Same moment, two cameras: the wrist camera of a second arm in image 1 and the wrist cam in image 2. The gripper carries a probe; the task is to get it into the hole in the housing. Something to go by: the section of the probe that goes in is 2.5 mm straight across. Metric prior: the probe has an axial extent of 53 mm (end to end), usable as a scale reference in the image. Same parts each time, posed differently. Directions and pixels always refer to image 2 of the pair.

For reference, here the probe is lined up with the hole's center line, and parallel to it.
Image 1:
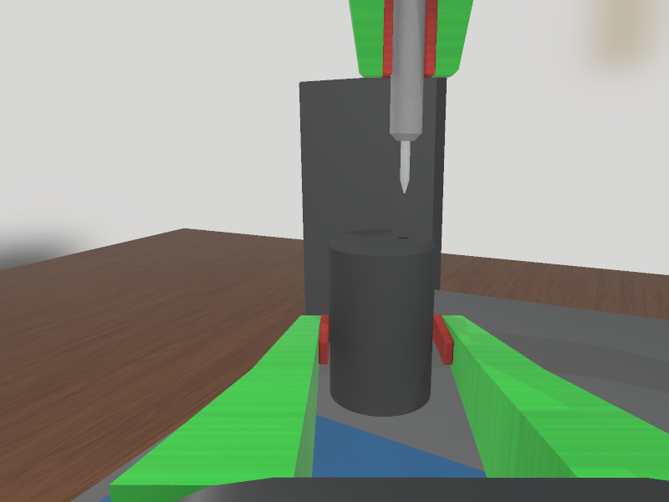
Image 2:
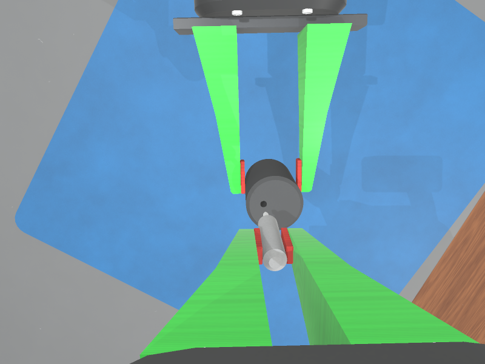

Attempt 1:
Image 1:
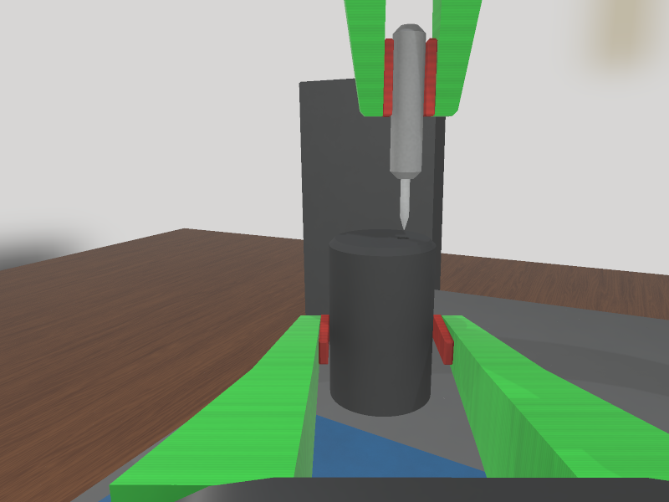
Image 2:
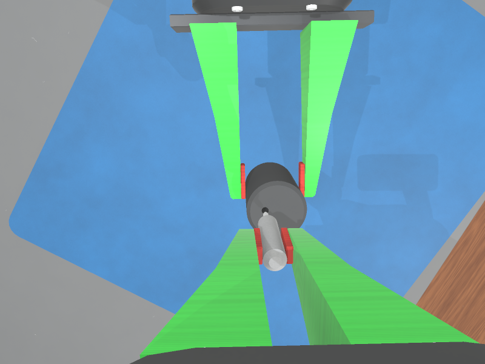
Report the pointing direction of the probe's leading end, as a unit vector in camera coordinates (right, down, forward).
[-0.02, -0.25, 0.97]

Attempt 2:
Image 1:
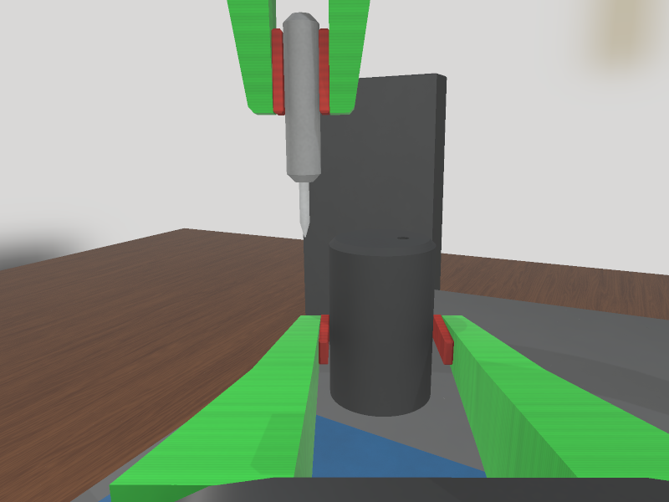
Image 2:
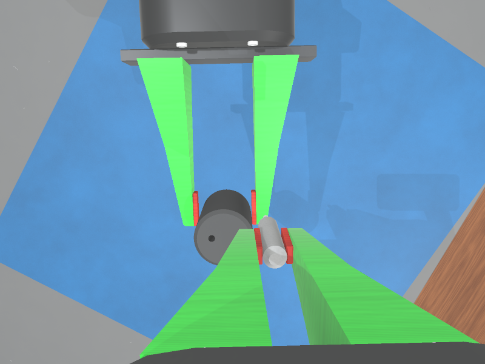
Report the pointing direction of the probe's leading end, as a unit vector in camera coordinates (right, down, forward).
[-0.02, -0.19, 0.98]

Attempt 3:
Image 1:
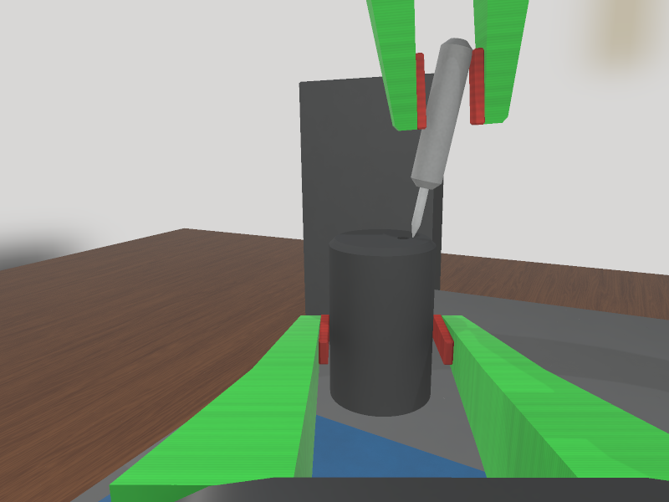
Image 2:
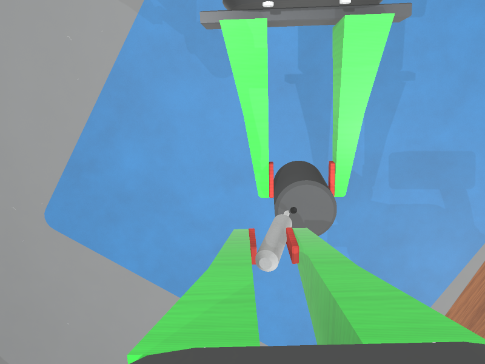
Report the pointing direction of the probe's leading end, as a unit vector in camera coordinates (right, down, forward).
[0.25, -0.27, 0.93]

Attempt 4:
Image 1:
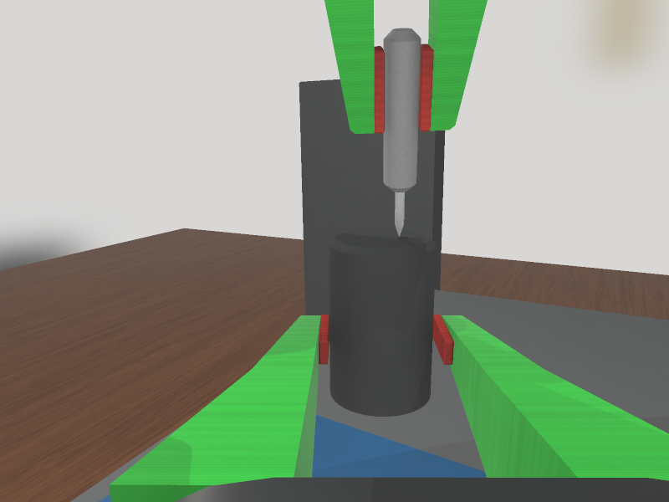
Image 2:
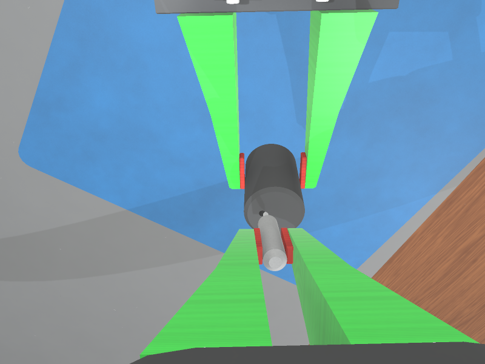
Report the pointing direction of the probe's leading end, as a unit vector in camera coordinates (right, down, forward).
[-0.02, -0.25, 0.97]
